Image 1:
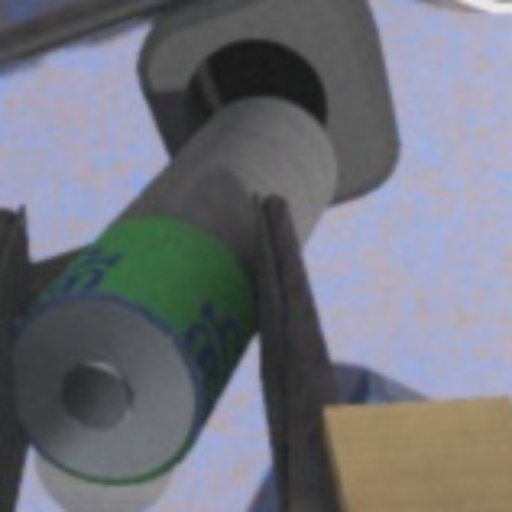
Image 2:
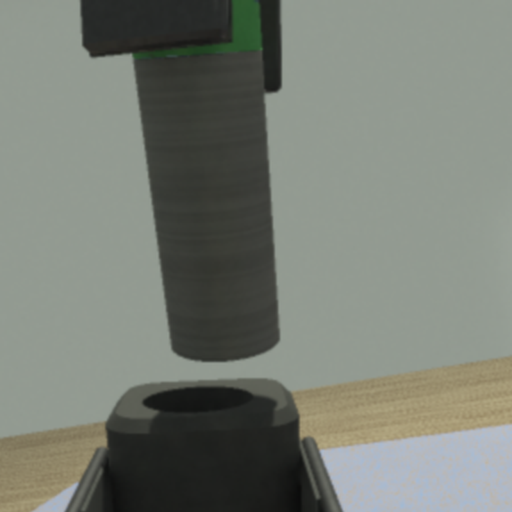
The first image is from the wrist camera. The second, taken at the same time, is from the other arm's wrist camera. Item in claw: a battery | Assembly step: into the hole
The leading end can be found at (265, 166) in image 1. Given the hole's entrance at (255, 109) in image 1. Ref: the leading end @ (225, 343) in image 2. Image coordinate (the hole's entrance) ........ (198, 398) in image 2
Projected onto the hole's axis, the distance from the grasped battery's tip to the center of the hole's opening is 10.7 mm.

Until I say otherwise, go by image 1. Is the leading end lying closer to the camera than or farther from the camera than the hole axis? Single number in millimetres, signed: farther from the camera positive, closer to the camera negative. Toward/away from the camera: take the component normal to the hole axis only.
5

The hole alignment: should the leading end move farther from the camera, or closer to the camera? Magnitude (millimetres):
Closer, 5 mm

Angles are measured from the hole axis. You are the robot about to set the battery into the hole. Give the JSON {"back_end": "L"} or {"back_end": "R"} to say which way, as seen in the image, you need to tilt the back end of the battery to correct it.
{"back_end": "R"}

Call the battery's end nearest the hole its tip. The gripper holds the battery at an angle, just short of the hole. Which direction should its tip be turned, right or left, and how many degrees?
Left, 11 degrees

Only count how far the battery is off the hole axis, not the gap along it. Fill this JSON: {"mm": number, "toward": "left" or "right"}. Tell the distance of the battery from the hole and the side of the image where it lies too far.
{"mm": 3, "toward": "right"}

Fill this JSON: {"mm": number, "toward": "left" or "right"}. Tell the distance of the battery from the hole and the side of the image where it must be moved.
{"mm": 3, "toward": "left"}

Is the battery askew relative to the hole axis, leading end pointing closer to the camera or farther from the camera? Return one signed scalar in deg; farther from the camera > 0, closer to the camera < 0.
-3
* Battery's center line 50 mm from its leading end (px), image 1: (161, 307)
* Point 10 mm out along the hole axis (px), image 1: (252, 127)
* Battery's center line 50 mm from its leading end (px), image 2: (197, 53)
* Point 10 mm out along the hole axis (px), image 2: (195, 348)
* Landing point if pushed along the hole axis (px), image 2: (228, 397)
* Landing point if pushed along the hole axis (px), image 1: (268, 146)
